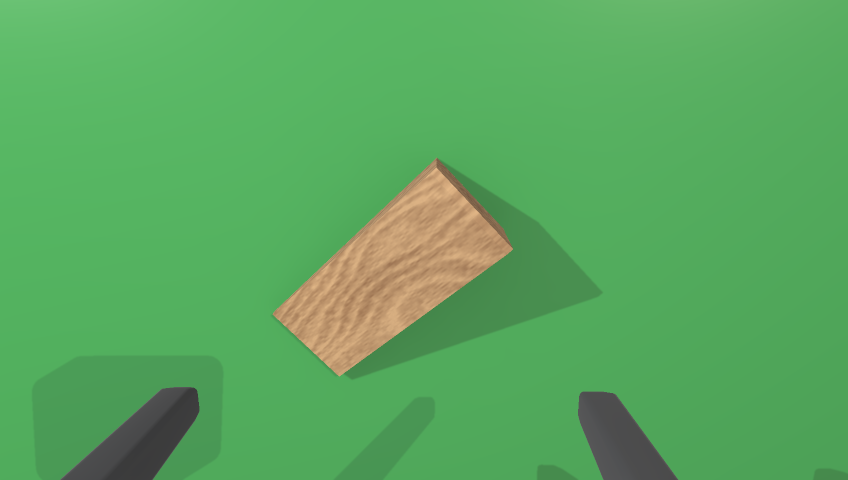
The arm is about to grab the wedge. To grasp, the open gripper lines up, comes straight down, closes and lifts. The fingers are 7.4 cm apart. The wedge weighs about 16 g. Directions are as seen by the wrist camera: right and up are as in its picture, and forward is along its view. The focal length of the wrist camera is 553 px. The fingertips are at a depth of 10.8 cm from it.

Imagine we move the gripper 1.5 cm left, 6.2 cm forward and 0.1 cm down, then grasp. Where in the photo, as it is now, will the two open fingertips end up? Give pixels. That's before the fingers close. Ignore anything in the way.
(232, 345) and (472, 347)

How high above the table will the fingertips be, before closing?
0.6 cm

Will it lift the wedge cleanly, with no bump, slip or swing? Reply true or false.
false
